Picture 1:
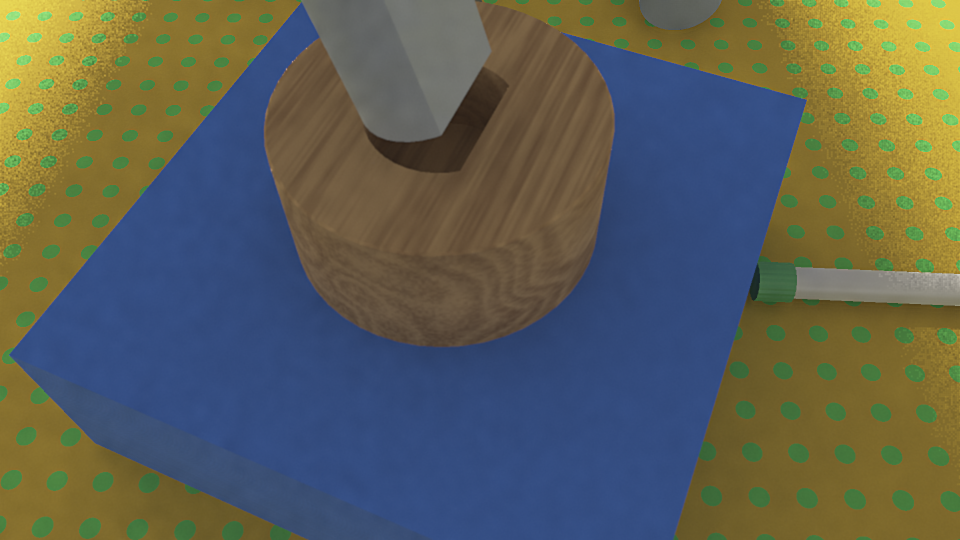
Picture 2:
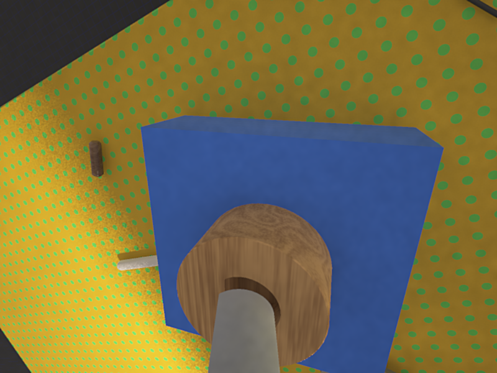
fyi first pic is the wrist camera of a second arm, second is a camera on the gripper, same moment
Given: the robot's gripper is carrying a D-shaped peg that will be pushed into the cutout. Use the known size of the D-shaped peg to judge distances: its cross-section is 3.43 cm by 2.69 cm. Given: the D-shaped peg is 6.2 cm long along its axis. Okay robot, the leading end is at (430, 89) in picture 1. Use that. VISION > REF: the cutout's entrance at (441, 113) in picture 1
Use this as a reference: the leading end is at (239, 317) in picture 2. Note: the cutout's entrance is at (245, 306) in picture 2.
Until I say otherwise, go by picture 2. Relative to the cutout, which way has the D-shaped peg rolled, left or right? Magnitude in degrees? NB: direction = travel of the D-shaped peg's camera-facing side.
0.0°
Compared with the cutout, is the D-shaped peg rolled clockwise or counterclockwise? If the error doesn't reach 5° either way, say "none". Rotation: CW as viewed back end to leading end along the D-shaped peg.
none
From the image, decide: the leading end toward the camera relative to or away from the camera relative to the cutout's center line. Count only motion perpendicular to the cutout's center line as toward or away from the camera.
toward
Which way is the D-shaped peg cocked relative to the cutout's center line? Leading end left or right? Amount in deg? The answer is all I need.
left, 15.6°
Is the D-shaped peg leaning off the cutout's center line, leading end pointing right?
no
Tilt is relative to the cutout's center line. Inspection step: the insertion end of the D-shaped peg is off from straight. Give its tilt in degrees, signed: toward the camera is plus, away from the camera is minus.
-5.8°
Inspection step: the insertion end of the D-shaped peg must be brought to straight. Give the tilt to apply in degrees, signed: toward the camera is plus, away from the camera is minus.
5.8°
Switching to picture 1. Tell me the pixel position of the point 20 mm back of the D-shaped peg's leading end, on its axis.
(400, 16)
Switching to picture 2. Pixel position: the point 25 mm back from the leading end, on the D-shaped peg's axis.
(237, 364)
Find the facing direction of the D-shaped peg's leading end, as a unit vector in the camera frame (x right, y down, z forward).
[0.02, -0.35, 0.94]
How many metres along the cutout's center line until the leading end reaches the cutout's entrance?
0.0113 m
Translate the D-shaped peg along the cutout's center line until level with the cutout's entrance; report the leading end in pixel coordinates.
(246, 300)
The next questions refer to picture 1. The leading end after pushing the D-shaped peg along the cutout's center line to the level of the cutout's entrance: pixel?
(433, 123)
